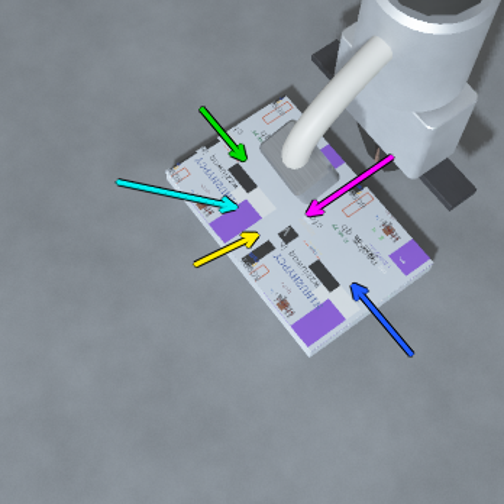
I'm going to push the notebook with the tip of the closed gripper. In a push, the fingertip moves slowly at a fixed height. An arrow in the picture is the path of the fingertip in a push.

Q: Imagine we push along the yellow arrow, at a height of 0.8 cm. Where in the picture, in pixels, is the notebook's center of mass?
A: (296, 219)

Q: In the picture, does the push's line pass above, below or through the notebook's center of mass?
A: Through it

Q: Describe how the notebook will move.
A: It slides along with almost no turn.
